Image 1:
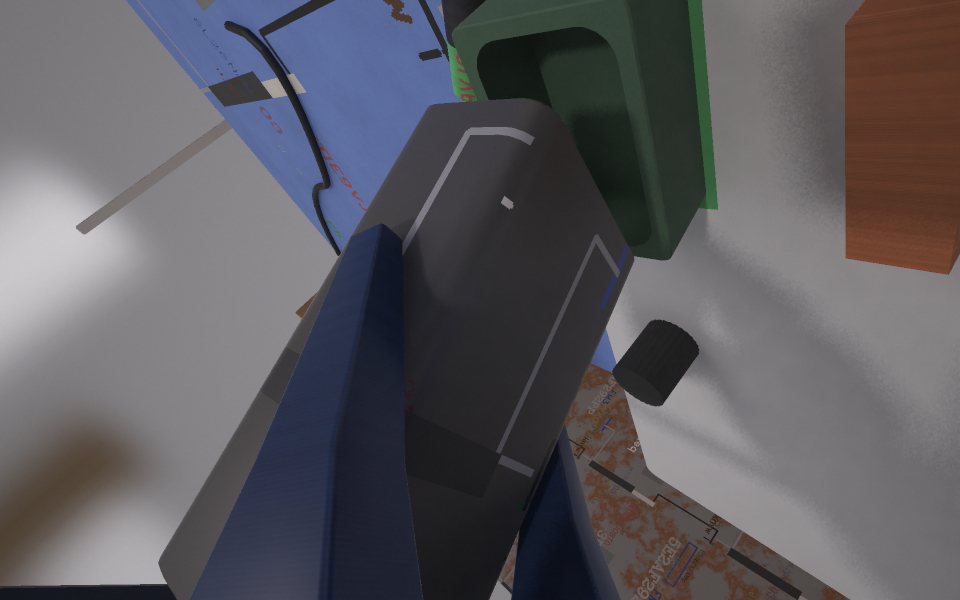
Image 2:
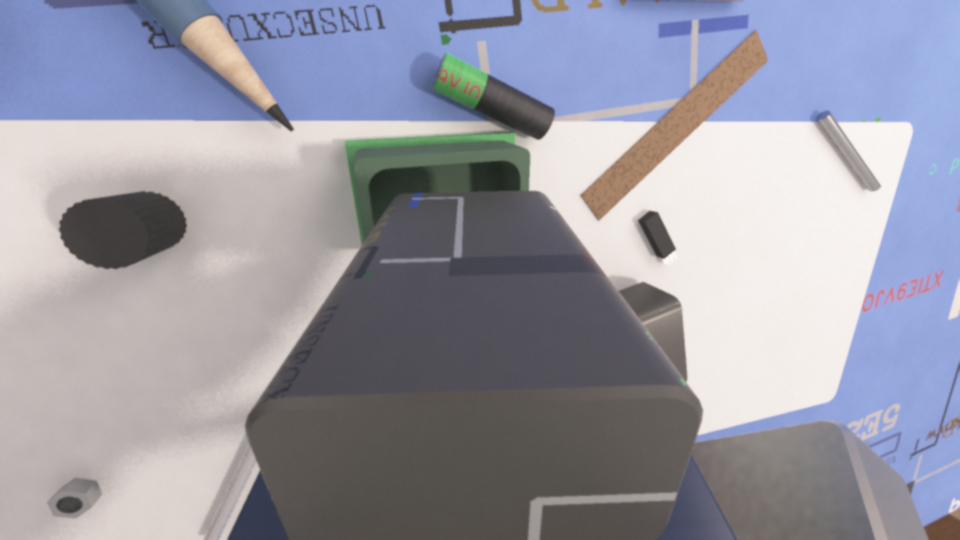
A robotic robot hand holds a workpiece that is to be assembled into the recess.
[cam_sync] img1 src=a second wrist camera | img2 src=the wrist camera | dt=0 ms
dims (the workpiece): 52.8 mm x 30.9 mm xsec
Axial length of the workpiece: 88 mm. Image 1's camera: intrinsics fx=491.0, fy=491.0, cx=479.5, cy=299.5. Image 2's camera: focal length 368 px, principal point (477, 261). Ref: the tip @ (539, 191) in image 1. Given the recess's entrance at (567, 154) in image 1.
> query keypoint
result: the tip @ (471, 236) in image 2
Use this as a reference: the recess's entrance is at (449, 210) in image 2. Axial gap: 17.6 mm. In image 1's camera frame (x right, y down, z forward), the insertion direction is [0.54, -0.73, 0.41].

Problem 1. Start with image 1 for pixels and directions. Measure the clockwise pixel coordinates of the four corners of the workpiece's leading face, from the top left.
(422, 104), (549, 96), (637, 263), (534, 246)

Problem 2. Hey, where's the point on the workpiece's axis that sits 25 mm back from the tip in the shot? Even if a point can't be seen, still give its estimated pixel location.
(488, 294)

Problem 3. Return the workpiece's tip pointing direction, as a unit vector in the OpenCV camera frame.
[0.44, -0.87, 0.23]

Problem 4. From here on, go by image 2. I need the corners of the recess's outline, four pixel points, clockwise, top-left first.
(365, 170), (521, 159), (518, 244), (378, 262)

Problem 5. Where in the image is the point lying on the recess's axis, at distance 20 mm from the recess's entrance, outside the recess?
(462, 228)

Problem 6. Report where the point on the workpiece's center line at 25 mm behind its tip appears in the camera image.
(471, 268)

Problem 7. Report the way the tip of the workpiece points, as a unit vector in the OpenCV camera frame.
[-0.02, -0.43, 0.90]

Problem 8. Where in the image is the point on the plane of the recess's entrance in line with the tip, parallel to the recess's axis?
(459, 219)

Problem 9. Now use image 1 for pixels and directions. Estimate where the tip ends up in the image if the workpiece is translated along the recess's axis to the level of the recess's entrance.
(578, 141)

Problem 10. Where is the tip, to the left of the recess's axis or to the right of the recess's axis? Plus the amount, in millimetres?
Right, 0.1 mm

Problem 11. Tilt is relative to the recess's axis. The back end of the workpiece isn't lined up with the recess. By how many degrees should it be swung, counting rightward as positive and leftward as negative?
-10°

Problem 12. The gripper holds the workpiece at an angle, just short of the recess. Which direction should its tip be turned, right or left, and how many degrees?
Right, 10 degrees

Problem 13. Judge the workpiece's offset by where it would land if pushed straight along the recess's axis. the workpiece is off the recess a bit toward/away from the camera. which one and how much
toward, 5.3 mm

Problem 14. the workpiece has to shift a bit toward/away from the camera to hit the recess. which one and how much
away, 5.3 mm

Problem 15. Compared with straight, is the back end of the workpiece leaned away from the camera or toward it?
Away from the camera
